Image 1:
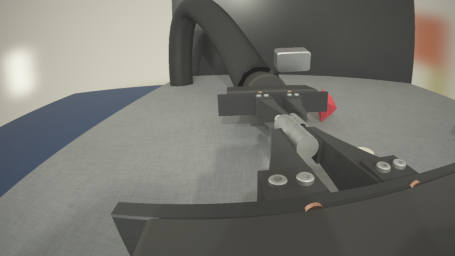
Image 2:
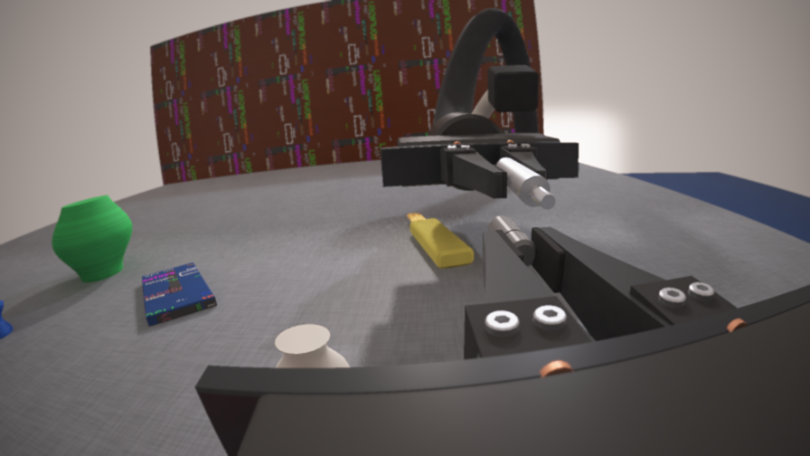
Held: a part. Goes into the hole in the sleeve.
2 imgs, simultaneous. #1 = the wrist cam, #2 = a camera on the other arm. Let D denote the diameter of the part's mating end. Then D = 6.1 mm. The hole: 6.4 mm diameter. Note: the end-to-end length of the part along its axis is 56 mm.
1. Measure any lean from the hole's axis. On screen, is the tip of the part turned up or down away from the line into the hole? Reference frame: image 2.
down
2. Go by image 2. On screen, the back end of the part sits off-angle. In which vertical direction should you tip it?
Down
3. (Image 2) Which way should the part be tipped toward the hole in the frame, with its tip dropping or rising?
rising
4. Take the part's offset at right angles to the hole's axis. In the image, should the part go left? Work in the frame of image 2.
Yes
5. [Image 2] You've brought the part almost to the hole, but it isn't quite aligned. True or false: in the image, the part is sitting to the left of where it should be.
False
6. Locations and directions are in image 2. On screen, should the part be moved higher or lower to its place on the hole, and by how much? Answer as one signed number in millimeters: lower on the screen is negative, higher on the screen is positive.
-9 mm
